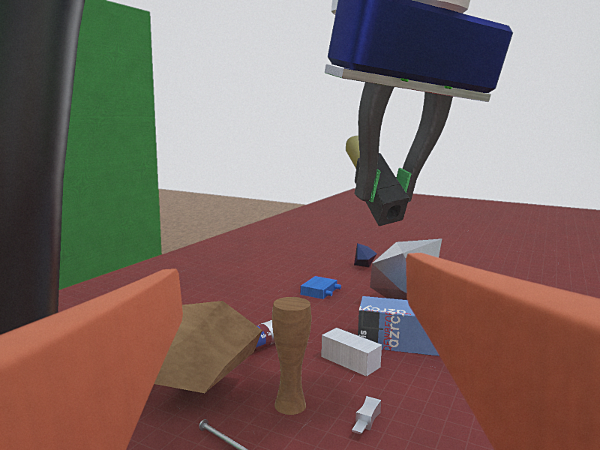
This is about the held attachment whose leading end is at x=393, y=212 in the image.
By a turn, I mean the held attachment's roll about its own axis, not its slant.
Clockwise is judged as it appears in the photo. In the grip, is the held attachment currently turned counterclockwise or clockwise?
Counterclockwise

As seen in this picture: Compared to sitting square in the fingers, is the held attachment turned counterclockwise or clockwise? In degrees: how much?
Counterclockwise, 19°

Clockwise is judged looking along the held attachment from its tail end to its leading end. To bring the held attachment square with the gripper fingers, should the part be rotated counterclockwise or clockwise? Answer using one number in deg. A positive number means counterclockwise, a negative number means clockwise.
19
